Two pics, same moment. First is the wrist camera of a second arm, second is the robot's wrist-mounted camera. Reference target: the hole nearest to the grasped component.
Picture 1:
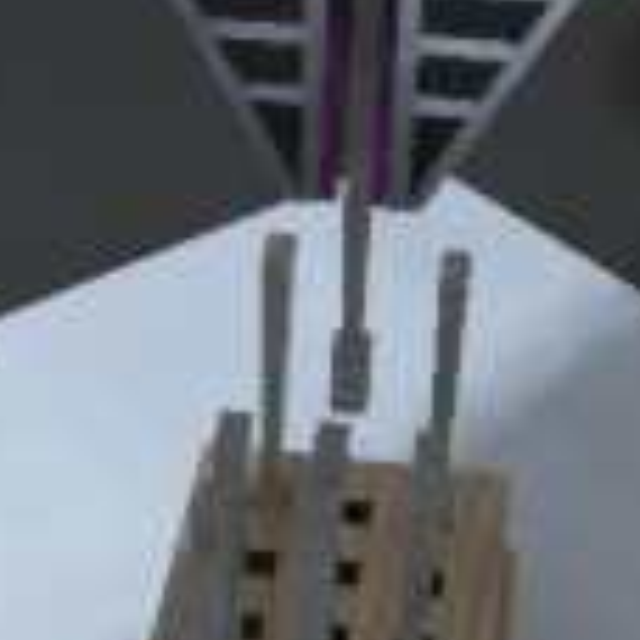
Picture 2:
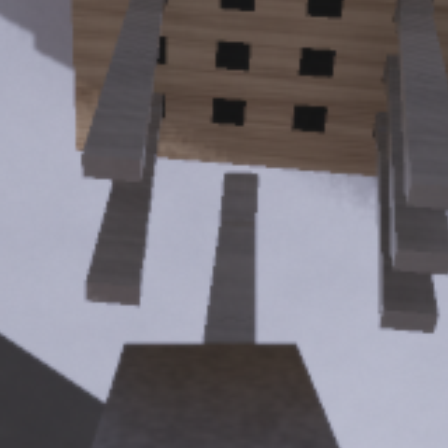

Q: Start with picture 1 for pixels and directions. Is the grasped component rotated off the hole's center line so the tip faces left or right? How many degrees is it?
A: 0.6° right
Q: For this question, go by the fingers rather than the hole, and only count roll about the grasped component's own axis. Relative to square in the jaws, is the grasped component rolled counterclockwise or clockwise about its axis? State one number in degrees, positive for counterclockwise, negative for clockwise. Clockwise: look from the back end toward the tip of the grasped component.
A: 0.0
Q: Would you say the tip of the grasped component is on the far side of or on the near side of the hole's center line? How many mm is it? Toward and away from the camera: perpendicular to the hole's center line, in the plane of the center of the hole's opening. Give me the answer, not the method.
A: 2.6 mm to the near side
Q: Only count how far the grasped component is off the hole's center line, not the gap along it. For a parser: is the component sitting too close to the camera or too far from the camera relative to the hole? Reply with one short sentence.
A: It is too close to the camera.
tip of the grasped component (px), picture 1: (349,406)
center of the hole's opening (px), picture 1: (340,572)
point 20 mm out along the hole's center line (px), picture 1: (348,443)
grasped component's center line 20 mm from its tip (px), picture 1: (356,259)
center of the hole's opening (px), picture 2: (233,55)
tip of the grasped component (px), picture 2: (241,182)
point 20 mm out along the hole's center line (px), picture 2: (224,143)
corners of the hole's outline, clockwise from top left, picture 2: (217,40), (251,43), (248,71), (215,68)
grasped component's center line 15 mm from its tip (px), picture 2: (234,269)
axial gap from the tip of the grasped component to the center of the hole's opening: 27.4 mm
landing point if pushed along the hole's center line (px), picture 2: (250,57)
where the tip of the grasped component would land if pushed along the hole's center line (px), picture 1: (337,585)
